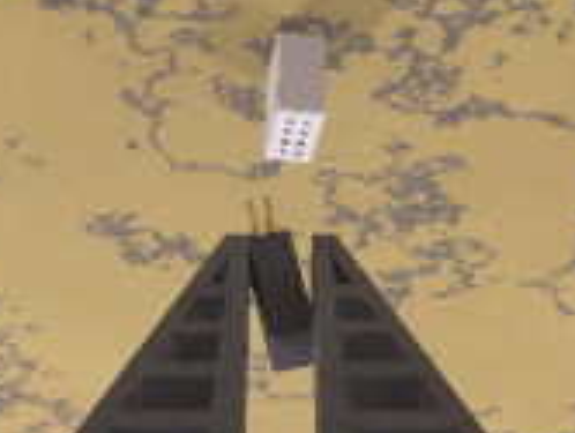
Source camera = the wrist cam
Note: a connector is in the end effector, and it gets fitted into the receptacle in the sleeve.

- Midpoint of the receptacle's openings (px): (294, 138)
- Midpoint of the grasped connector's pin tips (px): (258, 214)
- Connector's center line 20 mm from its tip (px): (288, 329)
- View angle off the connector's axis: 56 deg
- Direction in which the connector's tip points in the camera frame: [-0.22, -0.83, 0.52]
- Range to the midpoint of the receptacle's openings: 16.0 cm
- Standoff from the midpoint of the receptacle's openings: 15 mm
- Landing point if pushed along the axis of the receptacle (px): (259, 136)
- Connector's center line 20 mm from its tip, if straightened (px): (256, 333)
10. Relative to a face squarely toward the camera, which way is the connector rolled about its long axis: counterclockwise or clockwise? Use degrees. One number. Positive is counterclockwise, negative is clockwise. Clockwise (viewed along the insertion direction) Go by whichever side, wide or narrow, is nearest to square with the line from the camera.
-7
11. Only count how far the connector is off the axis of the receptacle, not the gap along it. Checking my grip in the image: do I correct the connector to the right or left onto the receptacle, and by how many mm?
Right, 5 mm
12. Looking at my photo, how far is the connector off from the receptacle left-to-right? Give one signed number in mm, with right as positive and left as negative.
-5 mm
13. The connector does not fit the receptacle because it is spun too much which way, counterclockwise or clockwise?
counterclockwise
